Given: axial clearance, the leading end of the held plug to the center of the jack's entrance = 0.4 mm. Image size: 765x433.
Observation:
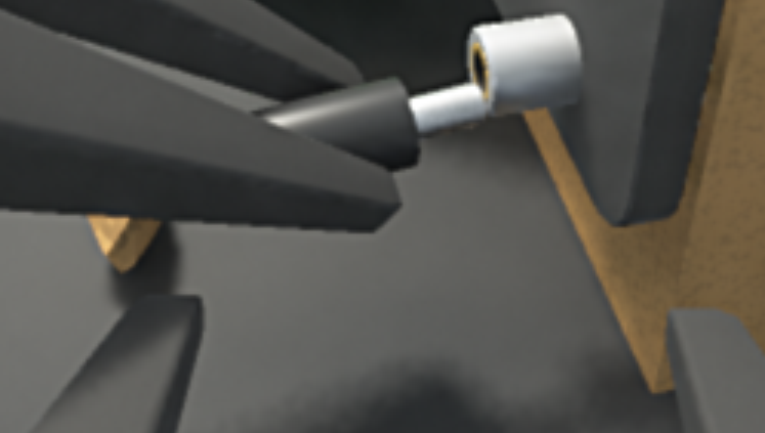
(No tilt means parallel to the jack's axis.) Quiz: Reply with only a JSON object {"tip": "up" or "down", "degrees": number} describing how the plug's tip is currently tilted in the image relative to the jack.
{"tip": "up", "degrees": 4.7}
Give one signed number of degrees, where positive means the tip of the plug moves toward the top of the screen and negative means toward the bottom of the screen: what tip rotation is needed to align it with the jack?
-4.7
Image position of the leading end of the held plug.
[482, 102]
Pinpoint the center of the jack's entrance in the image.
[480, 72]
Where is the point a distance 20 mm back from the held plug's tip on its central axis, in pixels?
[336, 138]
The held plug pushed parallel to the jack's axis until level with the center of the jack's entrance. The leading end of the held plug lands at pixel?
[485, 102]
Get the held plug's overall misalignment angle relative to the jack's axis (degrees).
6.9°
